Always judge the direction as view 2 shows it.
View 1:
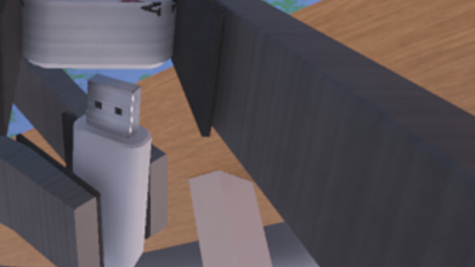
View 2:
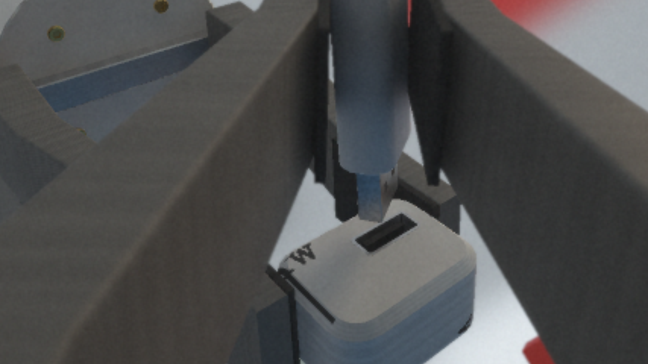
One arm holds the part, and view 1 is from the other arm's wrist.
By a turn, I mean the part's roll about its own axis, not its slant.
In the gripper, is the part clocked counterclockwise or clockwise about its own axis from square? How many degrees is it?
18.7 degrees clockwise
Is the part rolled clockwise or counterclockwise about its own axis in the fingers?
Clockwise
